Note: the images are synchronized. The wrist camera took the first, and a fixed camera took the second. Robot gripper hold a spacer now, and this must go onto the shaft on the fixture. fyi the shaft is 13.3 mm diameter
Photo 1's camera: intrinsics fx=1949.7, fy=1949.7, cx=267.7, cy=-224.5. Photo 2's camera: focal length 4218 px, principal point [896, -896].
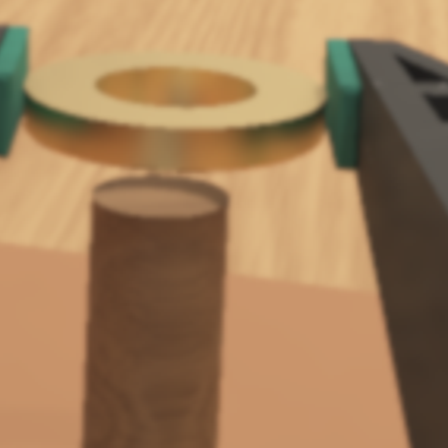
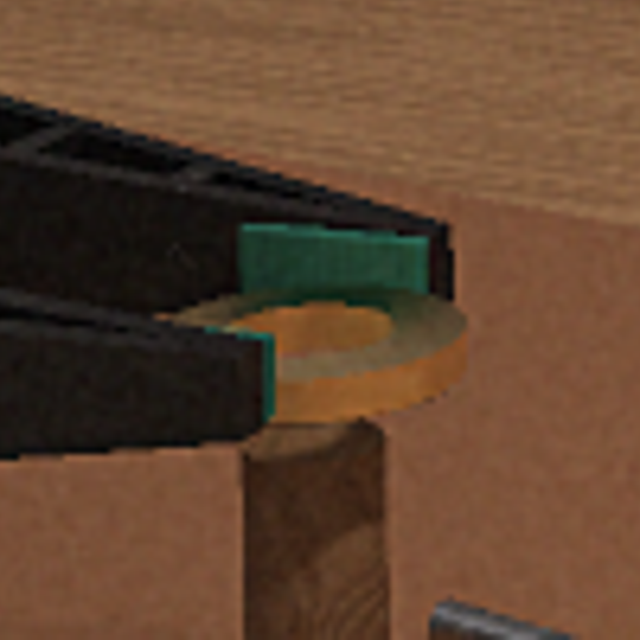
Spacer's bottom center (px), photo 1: [174, 129]
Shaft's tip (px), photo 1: [160, 194]
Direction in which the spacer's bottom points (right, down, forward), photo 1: [-0.05, 0.99, 0.09]
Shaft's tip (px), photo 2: [313, 440]
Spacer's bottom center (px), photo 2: [310, 375]
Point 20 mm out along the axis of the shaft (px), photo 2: [309, 224]
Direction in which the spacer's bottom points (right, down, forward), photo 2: [0.02, 1.00, 0.02]
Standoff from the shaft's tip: 6.3 mm
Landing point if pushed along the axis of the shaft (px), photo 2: [312, 444]
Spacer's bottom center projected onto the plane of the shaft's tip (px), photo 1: [171, 193]
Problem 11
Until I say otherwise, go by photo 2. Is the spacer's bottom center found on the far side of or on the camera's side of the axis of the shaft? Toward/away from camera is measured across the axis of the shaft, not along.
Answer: Camera's side
